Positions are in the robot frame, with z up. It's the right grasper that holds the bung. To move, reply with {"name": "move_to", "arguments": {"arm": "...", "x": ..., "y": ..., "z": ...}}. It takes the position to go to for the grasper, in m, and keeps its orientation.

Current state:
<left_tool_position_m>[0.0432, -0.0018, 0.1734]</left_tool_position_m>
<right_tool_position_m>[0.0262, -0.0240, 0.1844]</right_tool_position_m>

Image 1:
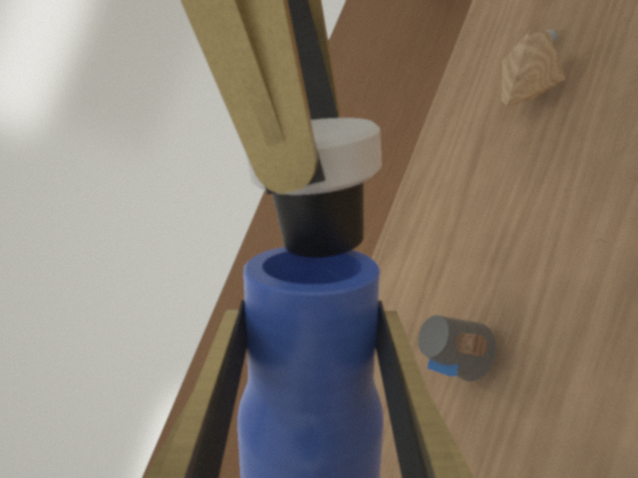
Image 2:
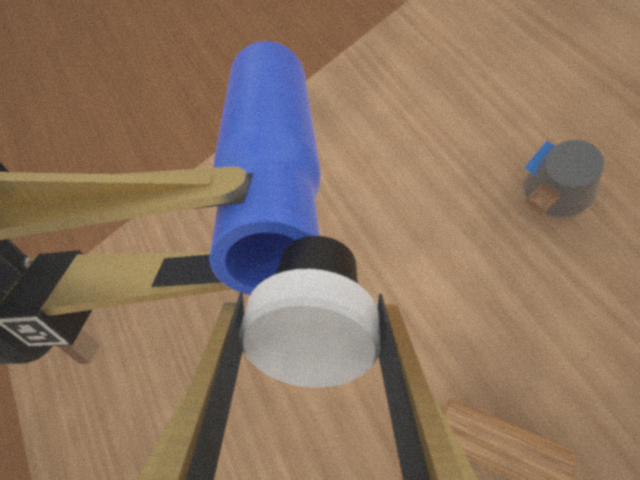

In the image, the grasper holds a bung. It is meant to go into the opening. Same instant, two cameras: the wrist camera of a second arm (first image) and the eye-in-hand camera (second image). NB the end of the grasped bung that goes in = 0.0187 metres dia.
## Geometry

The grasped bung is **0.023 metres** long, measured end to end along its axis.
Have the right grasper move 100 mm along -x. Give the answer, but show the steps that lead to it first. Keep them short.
Now at [0.0262, -0.0240, 0.1844]
Move by [-0.1000, 0.0000, 0.0000]
x: 0.0262 - 0.1000 = -0.0738
y: -0.0240 + 0.0000 = -0.0240
z: 0.1844 + 0.0000 = 0.1844
=> {"name": "move_to", "arguments": {"arm": "right", "x": -0.0738, "y": -0.0240, "z": 0.1844}}
